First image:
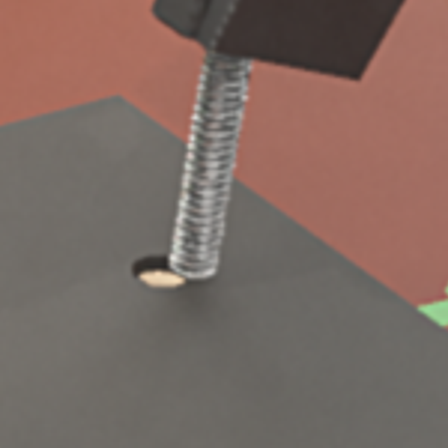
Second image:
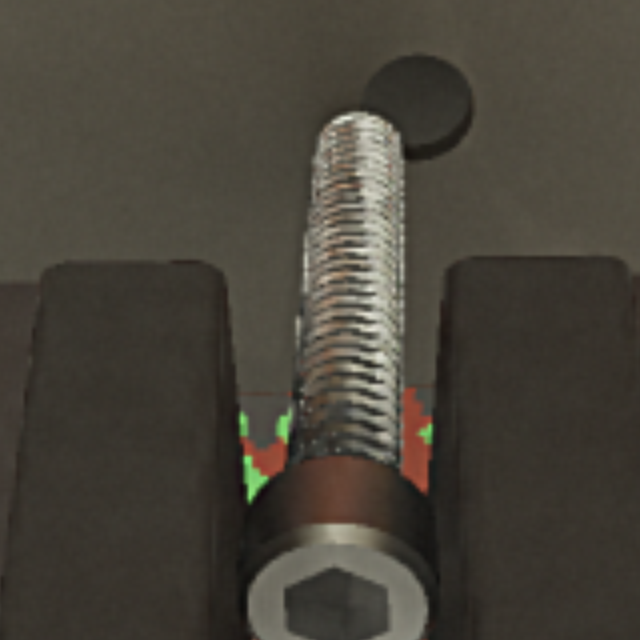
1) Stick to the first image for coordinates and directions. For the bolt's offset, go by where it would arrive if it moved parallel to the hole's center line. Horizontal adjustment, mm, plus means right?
-3 mm
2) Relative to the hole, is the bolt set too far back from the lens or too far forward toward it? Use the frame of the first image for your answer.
Too far forward toward the lens, 2 mm.
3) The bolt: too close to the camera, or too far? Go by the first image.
Too close
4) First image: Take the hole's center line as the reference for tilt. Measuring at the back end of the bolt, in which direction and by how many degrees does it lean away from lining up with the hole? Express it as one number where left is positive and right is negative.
-4°
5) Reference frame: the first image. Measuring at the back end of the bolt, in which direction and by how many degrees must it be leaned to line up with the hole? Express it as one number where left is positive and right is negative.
+4°
